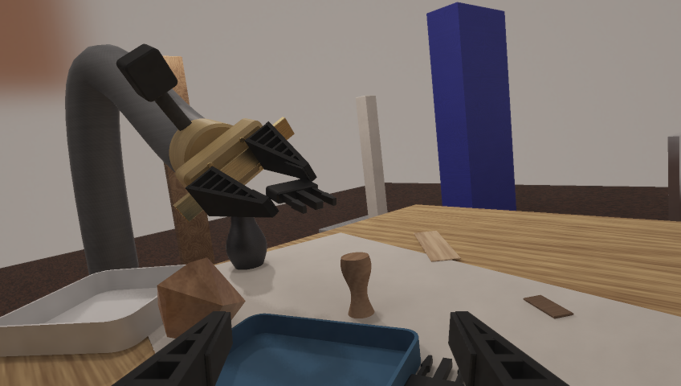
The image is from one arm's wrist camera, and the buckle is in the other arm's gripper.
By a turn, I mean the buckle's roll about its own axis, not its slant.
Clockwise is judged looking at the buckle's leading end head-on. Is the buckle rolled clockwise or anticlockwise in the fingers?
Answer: Clockwise
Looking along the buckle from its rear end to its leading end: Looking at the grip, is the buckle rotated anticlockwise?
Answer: Yes
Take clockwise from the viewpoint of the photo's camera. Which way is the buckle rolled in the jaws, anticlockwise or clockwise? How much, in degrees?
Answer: 30° clockwise
